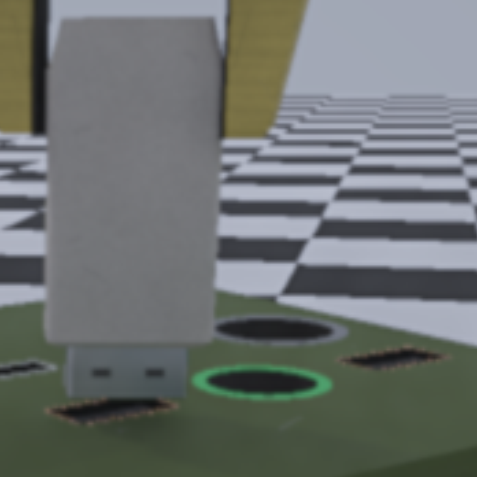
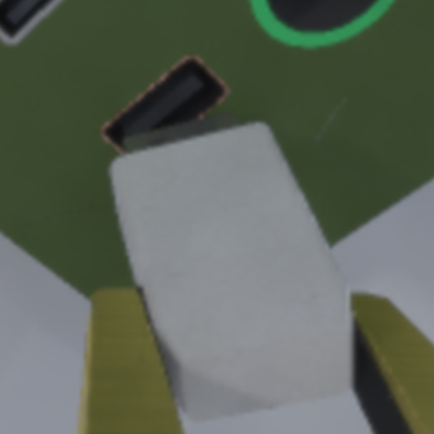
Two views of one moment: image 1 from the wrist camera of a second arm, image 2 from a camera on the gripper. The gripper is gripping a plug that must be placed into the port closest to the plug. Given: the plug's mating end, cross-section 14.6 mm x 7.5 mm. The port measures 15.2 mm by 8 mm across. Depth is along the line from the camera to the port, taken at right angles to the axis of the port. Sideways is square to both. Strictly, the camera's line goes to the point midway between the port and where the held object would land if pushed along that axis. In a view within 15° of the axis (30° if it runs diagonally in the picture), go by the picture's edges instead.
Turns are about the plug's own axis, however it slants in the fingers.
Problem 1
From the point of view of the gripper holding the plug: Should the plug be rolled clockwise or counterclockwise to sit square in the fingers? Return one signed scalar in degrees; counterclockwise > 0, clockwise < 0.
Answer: -18
